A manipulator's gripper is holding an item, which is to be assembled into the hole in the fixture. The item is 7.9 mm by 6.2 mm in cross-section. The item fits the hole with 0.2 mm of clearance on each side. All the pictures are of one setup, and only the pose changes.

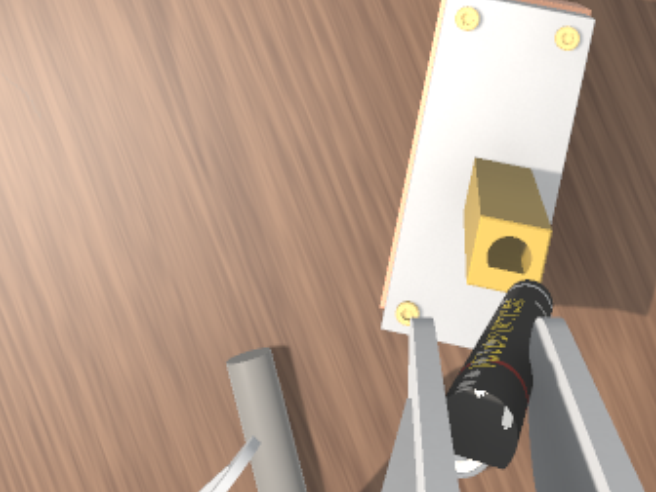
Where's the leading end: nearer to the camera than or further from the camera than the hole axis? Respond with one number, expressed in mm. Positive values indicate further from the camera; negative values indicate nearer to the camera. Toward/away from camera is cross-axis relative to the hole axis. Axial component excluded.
1

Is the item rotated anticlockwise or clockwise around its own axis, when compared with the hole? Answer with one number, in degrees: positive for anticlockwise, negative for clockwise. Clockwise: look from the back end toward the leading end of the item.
-0.9
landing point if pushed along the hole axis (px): (520, 262)
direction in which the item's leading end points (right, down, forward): [0.22, 0.10, 0.97]

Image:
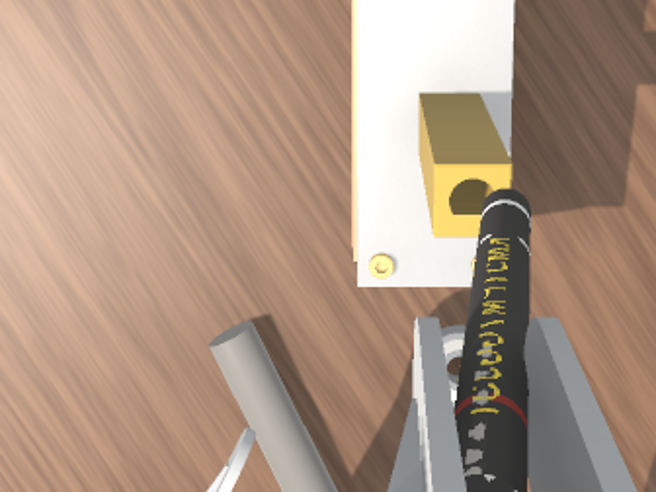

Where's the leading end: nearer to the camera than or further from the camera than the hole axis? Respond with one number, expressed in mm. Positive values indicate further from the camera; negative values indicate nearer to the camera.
0

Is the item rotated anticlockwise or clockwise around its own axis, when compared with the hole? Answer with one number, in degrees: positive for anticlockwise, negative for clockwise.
-12.4
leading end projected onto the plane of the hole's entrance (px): (499, 192)
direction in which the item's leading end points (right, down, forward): [0.16, -0.19, 0.97]
